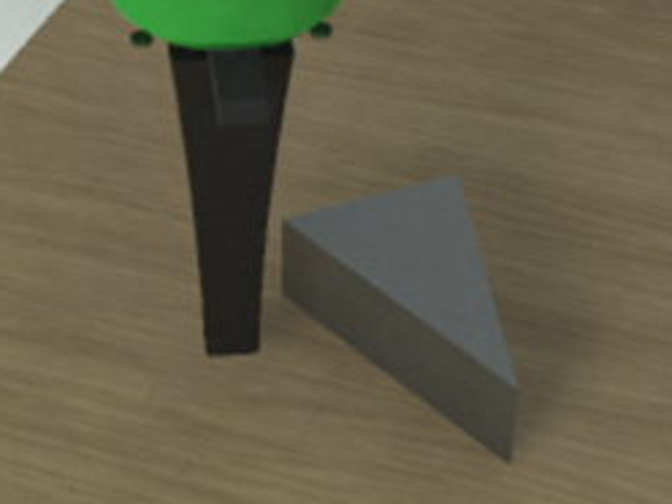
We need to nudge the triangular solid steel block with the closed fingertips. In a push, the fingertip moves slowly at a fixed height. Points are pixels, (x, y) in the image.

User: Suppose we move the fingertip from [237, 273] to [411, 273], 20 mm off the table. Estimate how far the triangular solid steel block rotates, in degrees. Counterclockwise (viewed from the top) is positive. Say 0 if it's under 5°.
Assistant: -19
